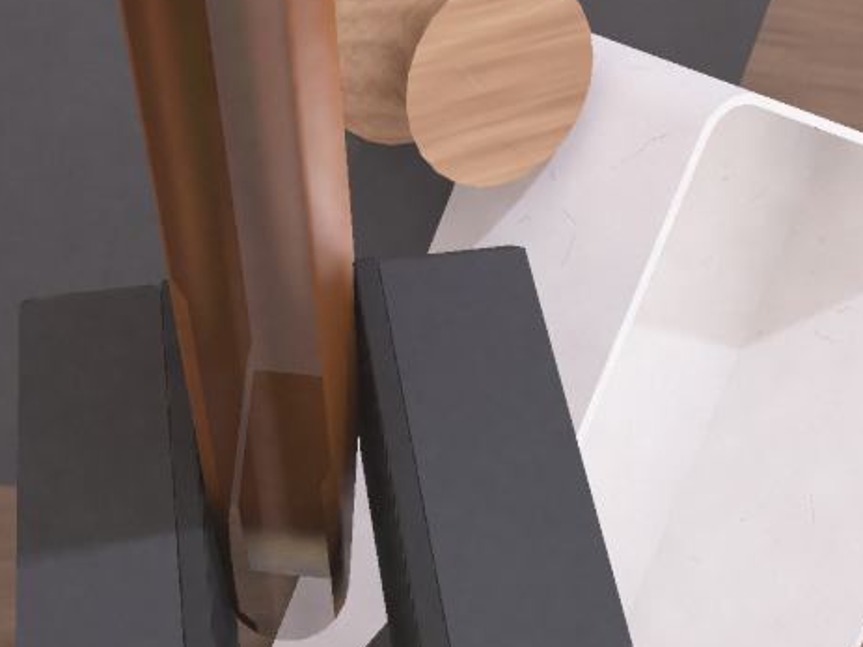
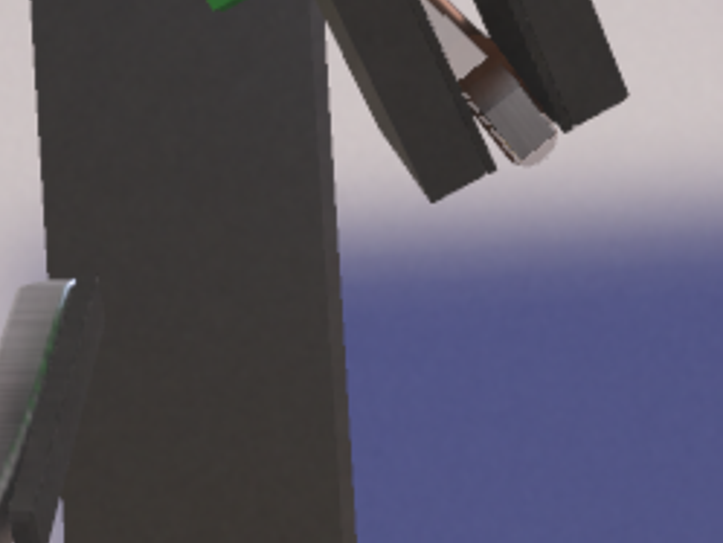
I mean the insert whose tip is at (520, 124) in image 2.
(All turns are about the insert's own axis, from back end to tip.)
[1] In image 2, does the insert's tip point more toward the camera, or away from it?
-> Toward
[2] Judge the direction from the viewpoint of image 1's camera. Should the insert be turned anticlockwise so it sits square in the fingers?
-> Yes
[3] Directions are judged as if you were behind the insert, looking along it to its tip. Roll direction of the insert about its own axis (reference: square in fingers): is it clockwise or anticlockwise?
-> Clockwise
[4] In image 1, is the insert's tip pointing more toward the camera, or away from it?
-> Away
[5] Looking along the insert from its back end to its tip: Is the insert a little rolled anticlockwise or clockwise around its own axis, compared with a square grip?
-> Clockwise
